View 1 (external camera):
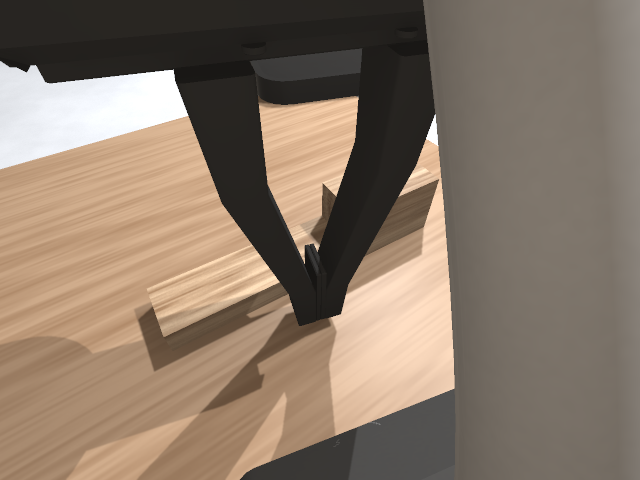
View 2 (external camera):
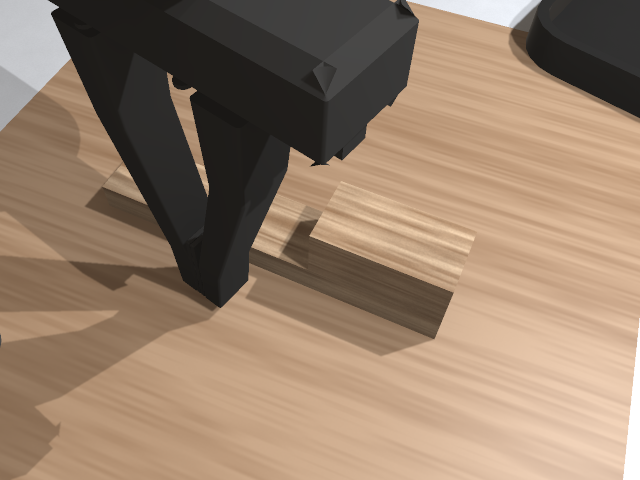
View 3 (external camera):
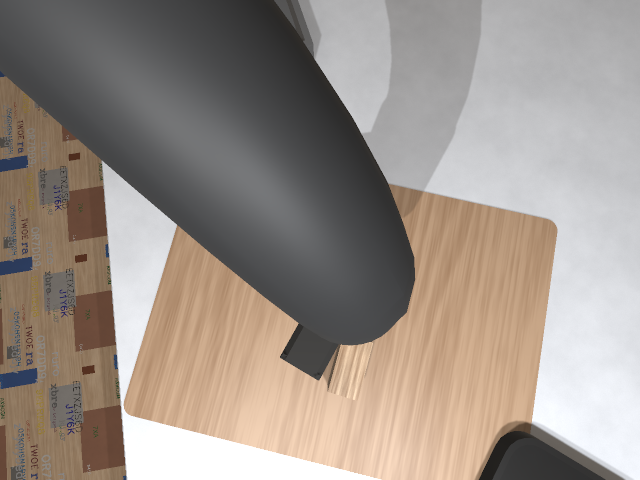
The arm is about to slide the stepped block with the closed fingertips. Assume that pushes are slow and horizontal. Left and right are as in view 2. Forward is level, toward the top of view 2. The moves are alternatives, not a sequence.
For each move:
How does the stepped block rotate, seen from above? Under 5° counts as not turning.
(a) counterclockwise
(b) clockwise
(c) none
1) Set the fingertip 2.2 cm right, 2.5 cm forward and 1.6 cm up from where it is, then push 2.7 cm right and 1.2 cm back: c
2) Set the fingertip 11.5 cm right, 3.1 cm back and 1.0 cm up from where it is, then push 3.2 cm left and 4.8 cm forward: a
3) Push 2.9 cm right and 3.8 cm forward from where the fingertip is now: b
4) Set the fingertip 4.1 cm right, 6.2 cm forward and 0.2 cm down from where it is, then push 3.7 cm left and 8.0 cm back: a
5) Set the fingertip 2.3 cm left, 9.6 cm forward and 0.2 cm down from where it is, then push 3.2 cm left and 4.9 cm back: a
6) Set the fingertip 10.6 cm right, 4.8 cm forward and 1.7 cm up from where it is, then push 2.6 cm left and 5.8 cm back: b
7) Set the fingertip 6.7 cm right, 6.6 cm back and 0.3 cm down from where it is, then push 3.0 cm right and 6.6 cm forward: a
